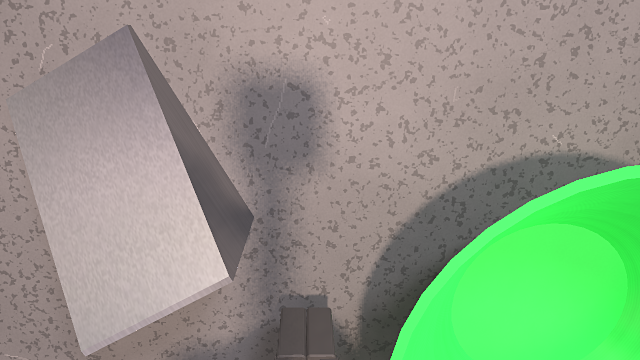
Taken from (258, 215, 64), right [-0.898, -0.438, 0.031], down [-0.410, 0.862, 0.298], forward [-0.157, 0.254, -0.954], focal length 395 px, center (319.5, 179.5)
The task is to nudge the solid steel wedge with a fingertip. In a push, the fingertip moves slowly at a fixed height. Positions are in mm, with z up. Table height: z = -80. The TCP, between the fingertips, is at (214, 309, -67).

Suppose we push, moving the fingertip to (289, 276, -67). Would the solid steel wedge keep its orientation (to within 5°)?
No.
